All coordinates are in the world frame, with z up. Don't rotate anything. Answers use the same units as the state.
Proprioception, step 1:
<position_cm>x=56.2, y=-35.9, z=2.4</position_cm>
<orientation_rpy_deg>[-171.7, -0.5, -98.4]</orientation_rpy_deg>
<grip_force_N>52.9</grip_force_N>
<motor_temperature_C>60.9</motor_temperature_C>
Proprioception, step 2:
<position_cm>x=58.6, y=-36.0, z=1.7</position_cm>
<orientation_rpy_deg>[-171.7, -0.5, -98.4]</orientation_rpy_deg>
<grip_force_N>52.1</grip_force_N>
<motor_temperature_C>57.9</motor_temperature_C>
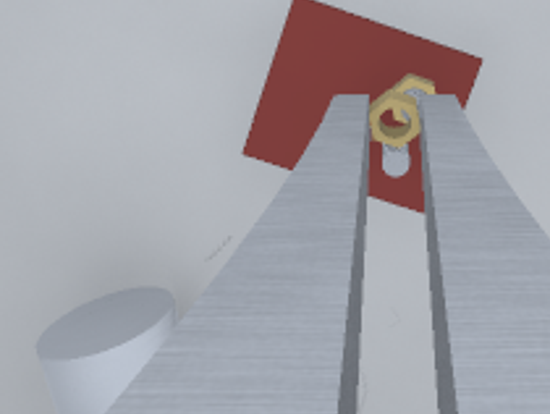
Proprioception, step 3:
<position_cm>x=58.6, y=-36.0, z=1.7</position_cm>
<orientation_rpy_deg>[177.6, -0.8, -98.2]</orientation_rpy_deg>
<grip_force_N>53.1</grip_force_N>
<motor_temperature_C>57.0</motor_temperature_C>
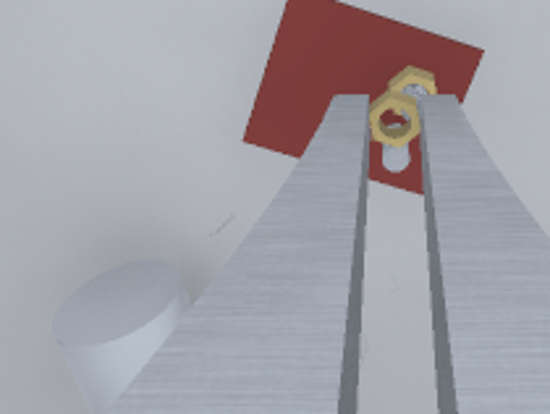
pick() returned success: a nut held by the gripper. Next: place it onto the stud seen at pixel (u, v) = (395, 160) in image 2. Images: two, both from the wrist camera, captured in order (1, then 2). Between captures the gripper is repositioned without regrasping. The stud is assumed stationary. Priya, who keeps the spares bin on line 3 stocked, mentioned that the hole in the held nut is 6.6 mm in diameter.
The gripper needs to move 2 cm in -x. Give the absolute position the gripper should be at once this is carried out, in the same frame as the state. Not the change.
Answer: x=56.6, y=-36.0, z=1.7
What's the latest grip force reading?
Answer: 53.1 N
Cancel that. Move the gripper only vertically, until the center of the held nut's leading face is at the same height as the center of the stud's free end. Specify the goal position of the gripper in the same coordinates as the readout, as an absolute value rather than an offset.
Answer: x=58.6, y=-36.0, z=1.7
